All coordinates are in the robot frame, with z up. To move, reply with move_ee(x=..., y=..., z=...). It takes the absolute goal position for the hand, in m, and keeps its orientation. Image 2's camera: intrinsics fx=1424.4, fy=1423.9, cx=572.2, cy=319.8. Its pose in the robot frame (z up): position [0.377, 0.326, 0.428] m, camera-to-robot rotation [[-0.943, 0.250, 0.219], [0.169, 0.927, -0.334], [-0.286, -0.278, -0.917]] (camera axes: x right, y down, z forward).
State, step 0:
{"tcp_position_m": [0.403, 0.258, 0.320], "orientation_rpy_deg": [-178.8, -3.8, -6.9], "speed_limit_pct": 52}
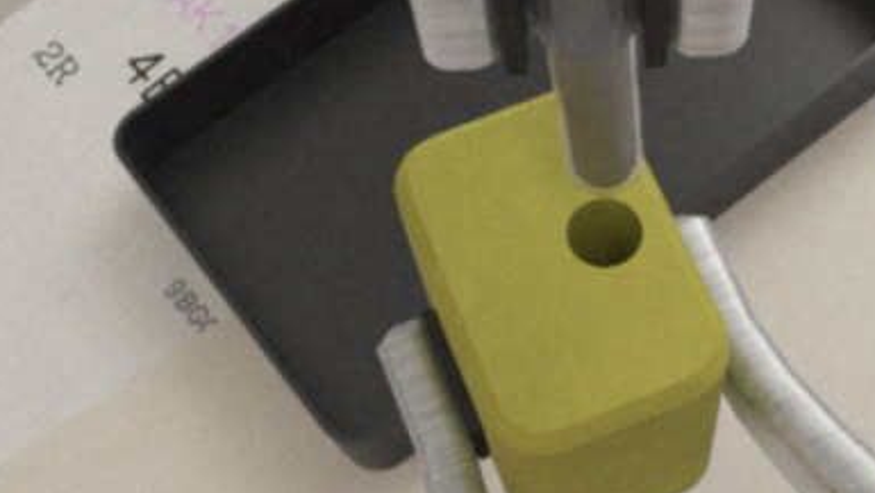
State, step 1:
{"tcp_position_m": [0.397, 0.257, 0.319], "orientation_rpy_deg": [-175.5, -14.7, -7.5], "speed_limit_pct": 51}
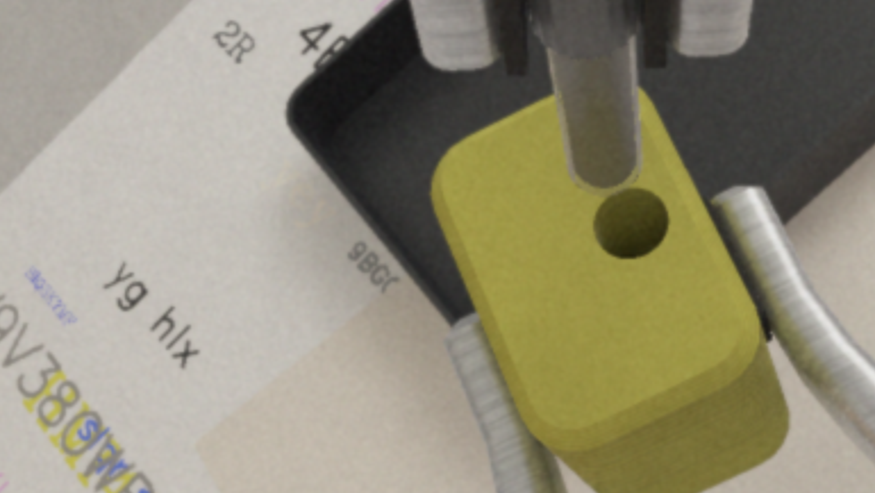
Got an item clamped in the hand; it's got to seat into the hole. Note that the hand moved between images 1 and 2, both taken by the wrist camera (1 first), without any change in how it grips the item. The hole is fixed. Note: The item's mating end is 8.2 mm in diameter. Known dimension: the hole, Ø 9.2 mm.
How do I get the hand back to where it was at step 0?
move_ee(x=0.403, y=0.258, z=0.320)

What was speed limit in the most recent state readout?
51%

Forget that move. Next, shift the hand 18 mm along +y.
move_ee(x=0.397, y=0.275, z=0.319)
